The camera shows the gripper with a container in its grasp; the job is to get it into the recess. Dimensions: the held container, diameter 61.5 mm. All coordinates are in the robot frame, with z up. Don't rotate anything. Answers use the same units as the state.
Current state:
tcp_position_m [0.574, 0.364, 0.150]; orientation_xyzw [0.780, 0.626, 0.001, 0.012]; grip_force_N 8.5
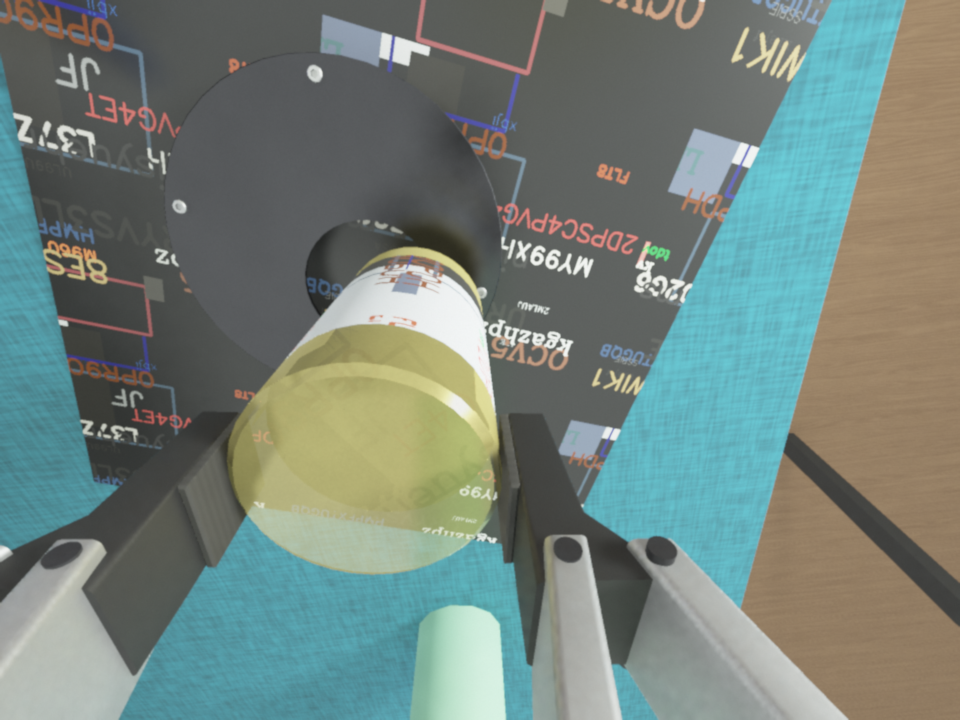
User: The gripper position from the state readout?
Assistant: [0.574, 0.364, 0.150]
